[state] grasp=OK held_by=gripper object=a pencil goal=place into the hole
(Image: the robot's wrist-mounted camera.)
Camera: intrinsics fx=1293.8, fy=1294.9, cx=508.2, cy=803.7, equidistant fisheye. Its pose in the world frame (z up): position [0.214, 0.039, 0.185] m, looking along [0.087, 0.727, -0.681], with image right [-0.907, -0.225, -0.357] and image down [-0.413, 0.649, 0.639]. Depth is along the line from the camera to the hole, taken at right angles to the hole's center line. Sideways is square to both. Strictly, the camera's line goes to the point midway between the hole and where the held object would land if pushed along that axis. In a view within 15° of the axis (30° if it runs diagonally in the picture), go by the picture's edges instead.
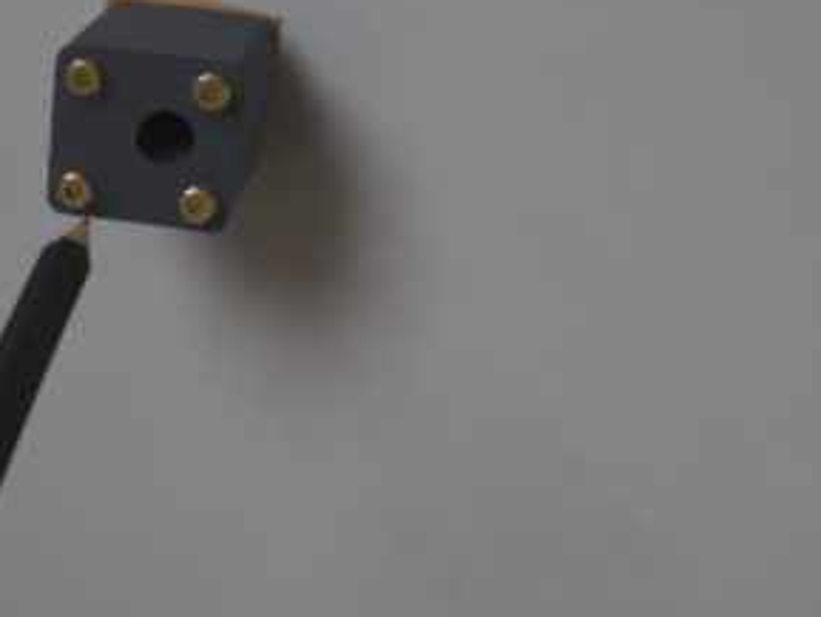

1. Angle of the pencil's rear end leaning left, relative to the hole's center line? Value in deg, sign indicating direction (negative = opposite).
-5.2
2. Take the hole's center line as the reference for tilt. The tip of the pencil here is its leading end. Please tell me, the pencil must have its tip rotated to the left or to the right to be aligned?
To the right.
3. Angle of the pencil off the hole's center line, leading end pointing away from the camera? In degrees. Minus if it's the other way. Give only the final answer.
-6.5
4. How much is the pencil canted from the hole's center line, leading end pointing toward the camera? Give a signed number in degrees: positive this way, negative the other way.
6.5
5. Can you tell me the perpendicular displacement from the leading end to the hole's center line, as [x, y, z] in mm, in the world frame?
[-3.2, -0.1, -1.2]
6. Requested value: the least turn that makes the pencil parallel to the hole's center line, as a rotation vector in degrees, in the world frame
[8, 2, 3]
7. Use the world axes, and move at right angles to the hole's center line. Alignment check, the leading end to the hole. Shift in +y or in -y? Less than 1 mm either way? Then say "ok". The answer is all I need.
ok
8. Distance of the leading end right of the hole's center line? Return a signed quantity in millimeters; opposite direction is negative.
-3.0
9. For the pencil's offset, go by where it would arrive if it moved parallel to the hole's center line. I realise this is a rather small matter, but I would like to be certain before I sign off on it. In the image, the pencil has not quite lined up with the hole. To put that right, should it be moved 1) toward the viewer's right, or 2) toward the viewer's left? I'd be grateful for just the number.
1
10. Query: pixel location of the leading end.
[86, 219]
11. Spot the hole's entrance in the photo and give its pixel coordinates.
[165, 138]
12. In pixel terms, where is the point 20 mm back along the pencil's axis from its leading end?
[49, 295]
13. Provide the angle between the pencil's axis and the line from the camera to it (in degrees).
34.6°
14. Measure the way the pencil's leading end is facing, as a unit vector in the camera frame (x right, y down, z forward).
[0.01, -0.83, 0.55]
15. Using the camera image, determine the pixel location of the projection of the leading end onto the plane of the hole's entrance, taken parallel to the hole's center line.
[145, 137]
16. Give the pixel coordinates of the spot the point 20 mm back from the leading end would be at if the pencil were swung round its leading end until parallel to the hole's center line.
[46, 277]
